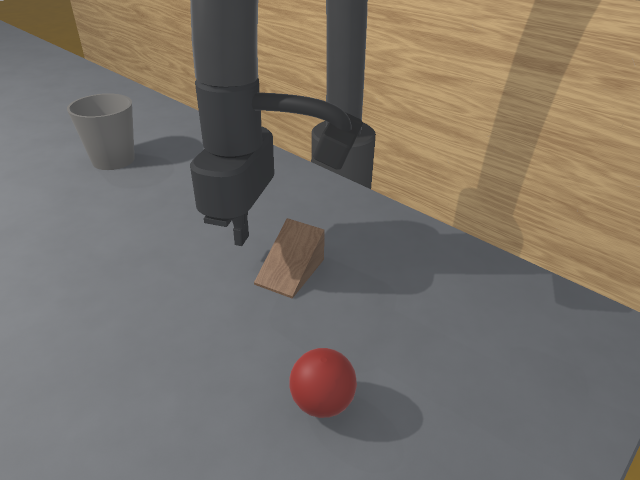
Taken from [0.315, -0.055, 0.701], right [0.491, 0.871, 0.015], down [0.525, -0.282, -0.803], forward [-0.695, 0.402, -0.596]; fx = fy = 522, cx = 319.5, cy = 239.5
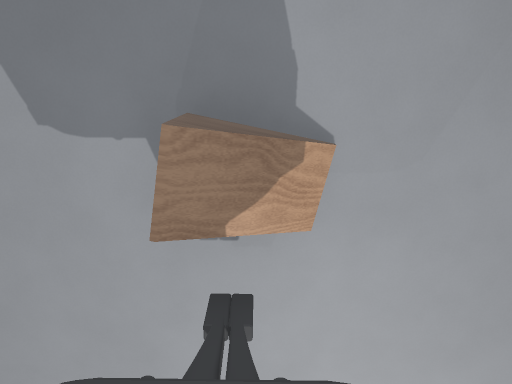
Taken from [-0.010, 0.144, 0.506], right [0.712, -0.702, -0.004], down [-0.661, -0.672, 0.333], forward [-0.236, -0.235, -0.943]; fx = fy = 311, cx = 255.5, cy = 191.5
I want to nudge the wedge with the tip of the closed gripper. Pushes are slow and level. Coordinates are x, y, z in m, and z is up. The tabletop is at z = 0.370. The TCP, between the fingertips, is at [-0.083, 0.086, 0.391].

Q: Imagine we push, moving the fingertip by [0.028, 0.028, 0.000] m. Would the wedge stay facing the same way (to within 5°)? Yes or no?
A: Yes

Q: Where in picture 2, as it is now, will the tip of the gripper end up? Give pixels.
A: [230, 220]
